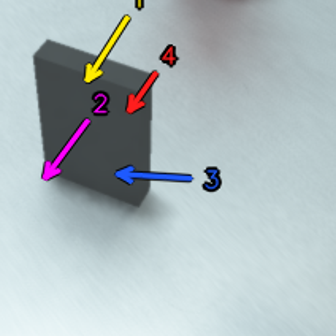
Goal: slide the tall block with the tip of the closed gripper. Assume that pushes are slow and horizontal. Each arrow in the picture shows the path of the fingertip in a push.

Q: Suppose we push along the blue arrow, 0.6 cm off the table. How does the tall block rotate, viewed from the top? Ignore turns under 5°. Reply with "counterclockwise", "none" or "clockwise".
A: clockwise
